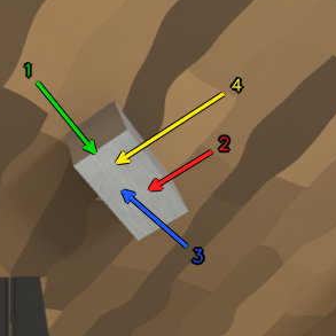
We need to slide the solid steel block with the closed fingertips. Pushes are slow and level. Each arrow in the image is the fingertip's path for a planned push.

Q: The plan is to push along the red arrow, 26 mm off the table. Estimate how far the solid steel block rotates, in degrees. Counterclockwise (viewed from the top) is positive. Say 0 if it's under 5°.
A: -25
